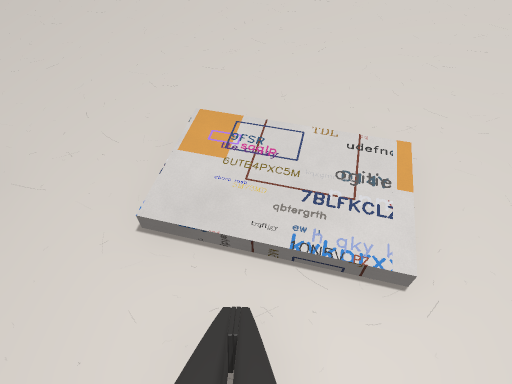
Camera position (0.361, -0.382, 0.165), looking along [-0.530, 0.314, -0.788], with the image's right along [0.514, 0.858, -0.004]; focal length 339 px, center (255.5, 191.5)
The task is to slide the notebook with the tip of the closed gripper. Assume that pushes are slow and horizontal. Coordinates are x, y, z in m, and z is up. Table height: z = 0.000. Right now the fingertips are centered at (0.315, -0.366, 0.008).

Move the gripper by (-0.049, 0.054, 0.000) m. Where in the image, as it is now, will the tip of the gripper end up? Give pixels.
(277, 199)

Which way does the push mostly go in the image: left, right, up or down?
up

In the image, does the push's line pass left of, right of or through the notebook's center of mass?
Through it

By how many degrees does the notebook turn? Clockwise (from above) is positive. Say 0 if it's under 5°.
0
